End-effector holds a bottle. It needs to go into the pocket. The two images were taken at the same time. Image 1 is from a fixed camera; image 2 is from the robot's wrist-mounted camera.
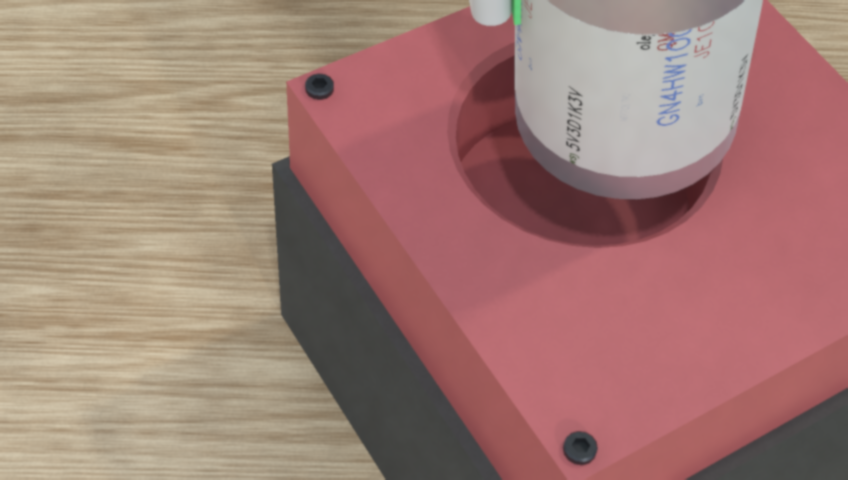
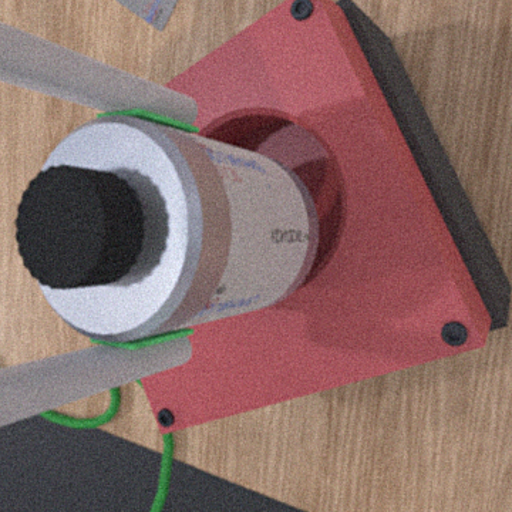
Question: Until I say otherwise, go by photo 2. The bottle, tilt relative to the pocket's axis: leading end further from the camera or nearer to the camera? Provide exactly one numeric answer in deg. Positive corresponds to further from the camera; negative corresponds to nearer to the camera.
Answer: -0.8

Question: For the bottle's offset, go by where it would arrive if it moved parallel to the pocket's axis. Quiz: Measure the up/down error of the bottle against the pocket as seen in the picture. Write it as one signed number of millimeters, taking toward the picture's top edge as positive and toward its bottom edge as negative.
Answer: -8 mm

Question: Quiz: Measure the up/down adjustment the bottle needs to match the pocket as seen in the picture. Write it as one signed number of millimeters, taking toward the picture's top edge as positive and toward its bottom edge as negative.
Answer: +8 mm

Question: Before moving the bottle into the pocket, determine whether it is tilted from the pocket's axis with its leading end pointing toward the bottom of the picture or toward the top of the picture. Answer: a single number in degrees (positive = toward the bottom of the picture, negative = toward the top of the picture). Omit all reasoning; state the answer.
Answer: 5.9

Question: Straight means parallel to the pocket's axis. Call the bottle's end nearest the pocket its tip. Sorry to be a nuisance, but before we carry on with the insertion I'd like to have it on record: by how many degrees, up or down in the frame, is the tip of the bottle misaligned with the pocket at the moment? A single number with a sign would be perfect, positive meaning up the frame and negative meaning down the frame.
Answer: -5.9°
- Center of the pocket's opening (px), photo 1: (585, 134)
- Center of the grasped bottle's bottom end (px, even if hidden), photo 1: (625, 113)
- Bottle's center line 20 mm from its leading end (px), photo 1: (631, 54)
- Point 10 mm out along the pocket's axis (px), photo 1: (591, 104)
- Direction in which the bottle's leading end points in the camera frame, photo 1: [0.05, 0.54, 0.84]
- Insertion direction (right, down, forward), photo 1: [-0.04, 0.58, 0.81]
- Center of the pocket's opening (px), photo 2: (251, 204)
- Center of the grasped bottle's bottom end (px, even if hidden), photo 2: (246, 231)
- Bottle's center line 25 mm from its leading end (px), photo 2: (205, 230)
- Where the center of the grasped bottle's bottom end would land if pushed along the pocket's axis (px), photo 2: (253, 230)
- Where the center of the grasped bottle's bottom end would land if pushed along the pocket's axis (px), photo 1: (621, 129)

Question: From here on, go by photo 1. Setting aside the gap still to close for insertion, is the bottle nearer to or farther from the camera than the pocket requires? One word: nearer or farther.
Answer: farther

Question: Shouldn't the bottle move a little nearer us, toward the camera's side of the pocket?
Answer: Yes
